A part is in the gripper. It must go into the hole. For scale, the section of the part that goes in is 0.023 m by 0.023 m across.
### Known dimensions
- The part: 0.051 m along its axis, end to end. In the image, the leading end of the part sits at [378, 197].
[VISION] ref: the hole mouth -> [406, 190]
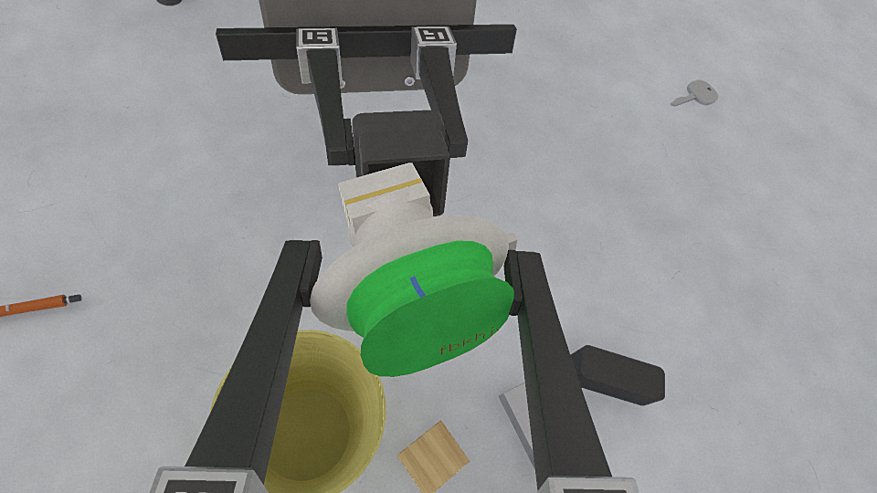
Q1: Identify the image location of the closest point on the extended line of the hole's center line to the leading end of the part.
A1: [408, 199]
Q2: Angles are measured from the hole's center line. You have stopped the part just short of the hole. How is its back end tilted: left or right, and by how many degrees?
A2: Right, 11°
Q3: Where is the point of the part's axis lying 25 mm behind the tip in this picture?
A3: [405, 256]
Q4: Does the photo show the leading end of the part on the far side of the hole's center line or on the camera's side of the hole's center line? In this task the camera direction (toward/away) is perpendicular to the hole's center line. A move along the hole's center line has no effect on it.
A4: camera's side
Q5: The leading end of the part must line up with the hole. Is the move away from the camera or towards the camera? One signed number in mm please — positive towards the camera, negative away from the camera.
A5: -2.8
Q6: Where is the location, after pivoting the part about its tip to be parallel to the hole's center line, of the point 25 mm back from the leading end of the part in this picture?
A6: [388, 258]
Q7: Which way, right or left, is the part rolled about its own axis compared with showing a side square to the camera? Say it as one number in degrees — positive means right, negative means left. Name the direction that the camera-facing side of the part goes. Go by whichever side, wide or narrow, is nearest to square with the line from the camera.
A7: 11
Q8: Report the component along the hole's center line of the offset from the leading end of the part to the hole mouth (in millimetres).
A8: 4.0
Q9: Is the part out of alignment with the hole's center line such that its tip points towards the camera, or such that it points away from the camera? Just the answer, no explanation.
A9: towards
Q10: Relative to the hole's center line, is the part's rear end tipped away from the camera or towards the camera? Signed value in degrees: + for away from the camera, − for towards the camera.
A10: 3
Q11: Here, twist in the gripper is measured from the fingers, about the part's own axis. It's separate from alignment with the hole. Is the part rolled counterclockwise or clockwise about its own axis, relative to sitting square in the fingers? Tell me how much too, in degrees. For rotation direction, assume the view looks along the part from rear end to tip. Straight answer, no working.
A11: 5 degrees counterclockwise
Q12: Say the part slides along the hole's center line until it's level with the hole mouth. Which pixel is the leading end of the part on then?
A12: [377, 189]
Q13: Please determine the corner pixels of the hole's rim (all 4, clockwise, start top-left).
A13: [368, 164], [445, 159], [439, 213], [370, 219]
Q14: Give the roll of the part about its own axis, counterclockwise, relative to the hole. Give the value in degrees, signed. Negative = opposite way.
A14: 6
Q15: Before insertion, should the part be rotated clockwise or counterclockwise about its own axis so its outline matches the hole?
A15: clockwise
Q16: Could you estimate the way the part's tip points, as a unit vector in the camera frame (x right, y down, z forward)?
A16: [-0.38, -0.73, 0.57]
